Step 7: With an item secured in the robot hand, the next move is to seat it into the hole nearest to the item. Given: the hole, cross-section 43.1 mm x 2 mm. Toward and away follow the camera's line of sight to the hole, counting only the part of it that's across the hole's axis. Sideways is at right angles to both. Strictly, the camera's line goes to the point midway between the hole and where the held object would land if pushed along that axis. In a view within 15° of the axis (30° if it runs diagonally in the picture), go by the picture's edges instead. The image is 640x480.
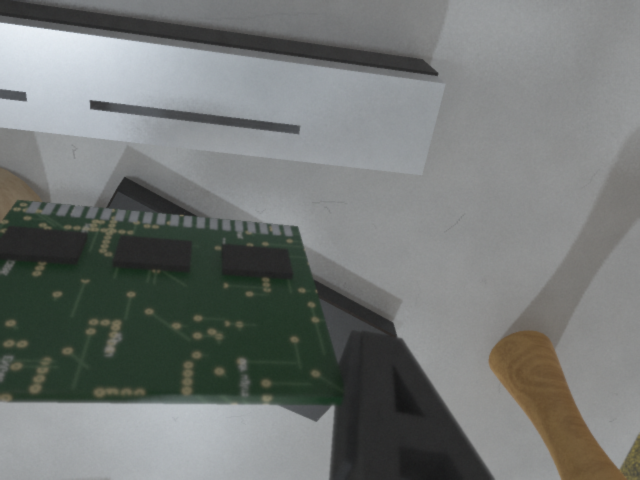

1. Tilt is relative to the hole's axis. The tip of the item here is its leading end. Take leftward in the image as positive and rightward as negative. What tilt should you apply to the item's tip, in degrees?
-5.6°
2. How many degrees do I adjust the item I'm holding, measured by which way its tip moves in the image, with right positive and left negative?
5.6°
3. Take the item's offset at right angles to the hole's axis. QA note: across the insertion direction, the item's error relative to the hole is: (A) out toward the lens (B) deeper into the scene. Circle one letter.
B
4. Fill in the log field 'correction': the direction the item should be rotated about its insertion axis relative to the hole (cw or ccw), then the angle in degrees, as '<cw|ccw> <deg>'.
ccw 3.0
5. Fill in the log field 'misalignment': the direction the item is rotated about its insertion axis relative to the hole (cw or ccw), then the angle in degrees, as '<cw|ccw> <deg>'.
cw 3.0
